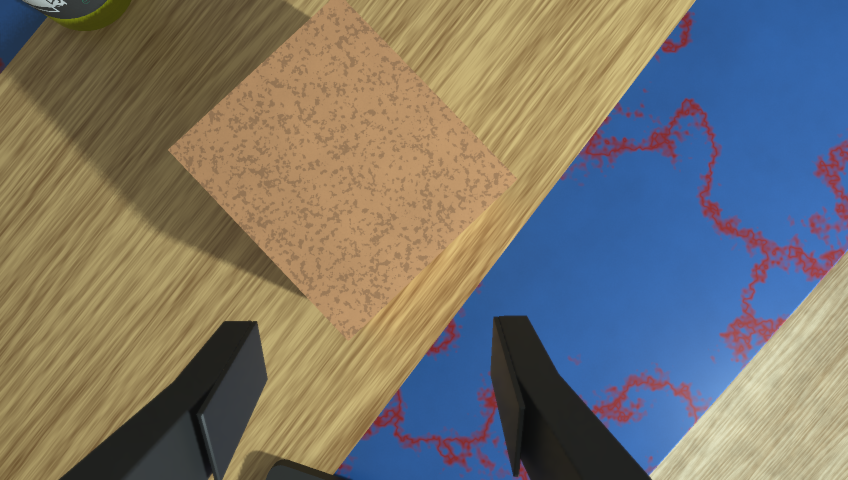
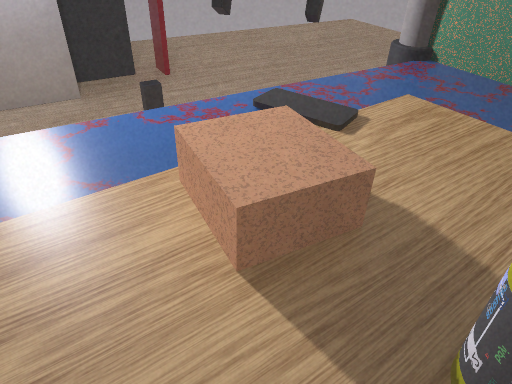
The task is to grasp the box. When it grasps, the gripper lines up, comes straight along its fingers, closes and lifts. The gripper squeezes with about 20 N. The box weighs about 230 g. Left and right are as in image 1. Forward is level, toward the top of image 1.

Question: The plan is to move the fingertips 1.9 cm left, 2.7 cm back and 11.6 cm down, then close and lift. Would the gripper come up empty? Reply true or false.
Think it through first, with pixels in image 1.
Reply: Open fingertips: (300, 357) and (426, 354)
Their height above the table: 2.7 cm
Way in: clear.
Between the pads: nothing. They close 0.5 cm to the side of it.
Answer: true

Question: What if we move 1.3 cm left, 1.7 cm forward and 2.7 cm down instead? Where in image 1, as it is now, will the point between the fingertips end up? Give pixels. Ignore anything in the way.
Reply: (350, 286)

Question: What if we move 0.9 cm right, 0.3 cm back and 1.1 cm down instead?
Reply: (408, 349)
